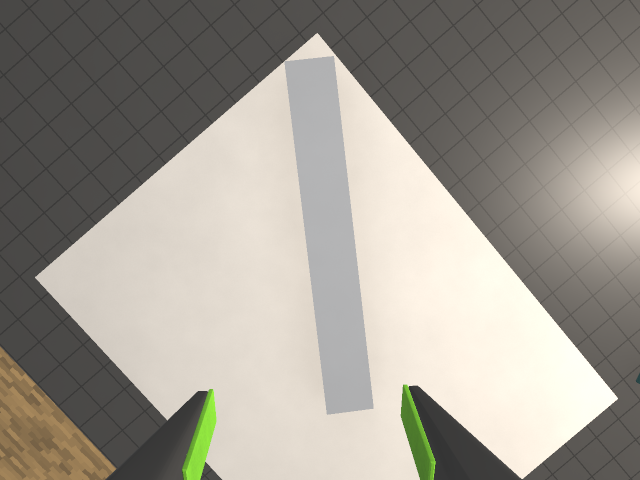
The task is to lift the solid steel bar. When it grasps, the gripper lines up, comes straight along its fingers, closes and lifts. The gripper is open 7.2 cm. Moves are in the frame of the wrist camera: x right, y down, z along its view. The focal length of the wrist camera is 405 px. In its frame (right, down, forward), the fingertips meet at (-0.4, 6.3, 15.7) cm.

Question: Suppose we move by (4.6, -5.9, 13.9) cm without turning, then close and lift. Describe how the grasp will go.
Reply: A finger hits the solid steel bar on the way in.

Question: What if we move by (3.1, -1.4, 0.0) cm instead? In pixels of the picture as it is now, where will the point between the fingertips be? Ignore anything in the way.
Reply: (389, 366)

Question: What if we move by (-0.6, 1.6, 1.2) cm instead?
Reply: (295, 430)

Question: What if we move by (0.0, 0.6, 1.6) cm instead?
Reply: (310, 402)

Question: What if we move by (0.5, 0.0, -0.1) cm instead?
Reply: (322, 403)

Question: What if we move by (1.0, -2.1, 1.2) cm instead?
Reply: (333, 339)

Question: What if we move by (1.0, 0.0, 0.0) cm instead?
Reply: (335, 402)

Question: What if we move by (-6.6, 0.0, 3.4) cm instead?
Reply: (170, 373)

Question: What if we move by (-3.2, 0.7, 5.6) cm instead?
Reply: (250, 373)
